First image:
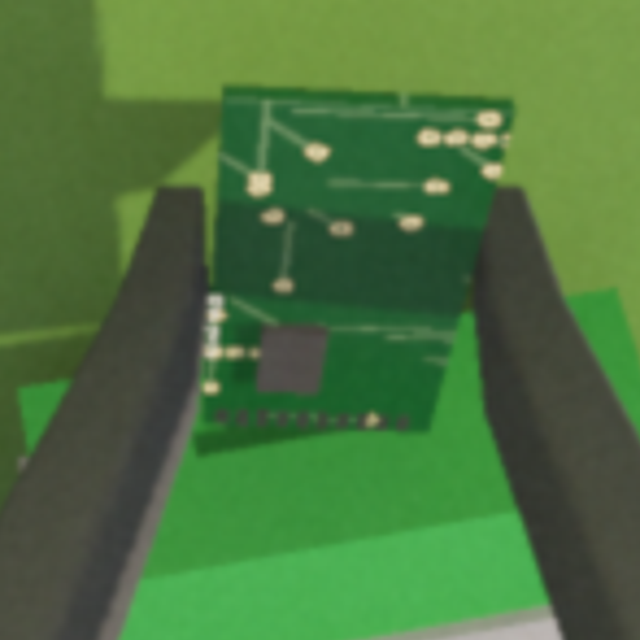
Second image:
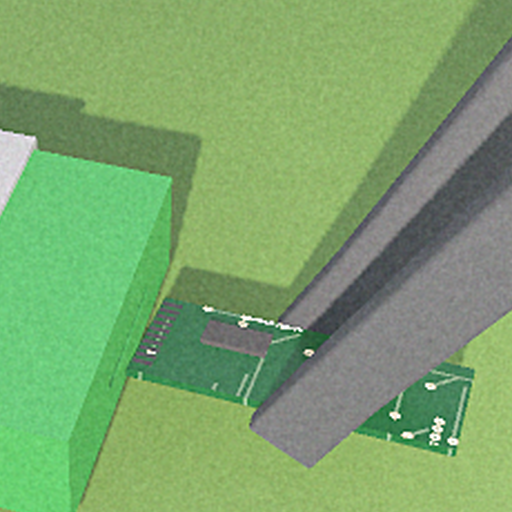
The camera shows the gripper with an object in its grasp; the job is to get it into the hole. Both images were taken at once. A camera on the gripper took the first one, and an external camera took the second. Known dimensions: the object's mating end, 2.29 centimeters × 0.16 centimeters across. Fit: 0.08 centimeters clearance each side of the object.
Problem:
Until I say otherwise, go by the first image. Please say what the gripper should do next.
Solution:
Tilt the object's tail end 3 degrees left, pivoting on its leading end. Turn it 12 degrees counterclockwise, as seen from its tail end. Move the object 0.001 m farther from the camera. Then push it straight in.
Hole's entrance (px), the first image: (312, 423)
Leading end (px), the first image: (315, 422)
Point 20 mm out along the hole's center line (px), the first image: (317, 326)
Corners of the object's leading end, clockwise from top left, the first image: (202, 411), (428, 419), (428, 434), (201, 425)
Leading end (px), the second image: (145, 335)
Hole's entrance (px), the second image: (129, 336)
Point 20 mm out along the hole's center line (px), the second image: (236, 361)
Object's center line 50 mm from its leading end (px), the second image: (421, 401)
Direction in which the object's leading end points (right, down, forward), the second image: [-0.94, -0.21, 0.25]
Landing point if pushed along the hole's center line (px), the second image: (129, 331)
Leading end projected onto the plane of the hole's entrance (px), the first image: (314, 436)
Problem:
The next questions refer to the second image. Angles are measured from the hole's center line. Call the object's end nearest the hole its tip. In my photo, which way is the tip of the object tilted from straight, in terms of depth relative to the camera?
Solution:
Away from the camera
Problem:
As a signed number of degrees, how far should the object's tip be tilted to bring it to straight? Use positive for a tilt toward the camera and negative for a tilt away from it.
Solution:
+3°
